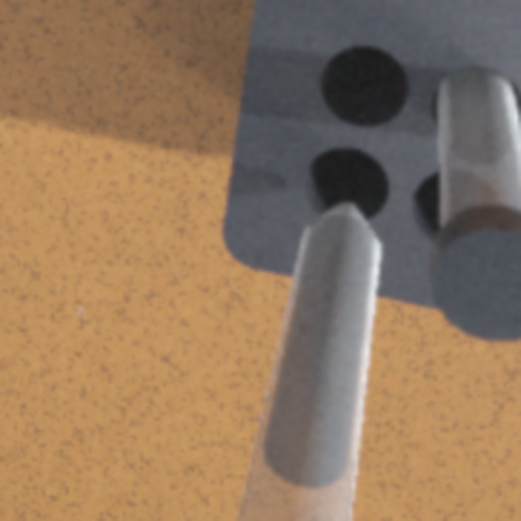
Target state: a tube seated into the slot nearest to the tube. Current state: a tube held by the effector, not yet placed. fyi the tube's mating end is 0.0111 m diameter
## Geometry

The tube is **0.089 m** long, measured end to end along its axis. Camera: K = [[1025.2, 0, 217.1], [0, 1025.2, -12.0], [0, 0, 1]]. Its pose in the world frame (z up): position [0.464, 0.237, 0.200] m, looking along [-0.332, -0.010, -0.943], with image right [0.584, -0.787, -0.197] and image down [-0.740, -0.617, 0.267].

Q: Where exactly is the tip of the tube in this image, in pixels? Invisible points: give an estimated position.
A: [346, 210]
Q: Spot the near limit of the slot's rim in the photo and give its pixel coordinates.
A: [353, 147]
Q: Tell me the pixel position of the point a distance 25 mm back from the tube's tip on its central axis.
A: [329, 313]
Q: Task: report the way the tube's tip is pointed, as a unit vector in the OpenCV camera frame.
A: [0.21, -0.34, 0.92]
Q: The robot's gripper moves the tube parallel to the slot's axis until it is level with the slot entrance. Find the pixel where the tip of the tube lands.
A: [349, 192]
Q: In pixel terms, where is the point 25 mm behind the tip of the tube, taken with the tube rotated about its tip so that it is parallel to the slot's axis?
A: [331, 302]
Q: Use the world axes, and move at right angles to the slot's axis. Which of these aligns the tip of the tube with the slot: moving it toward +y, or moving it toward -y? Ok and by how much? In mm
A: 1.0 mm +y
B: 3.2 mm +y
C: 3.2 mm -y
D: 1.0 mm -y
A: A
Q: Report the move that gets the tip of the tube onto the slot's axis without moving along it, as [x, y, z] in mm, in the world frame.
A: [0.5, 1.0, 0.0]
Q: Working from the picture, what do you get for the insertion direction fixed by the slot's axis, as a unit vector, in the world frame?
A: [0.00, 0.00, -1.00]
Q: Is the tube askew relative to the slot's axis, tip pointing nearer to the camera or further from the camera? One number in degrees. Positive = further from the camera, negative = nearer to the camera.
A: -4.1
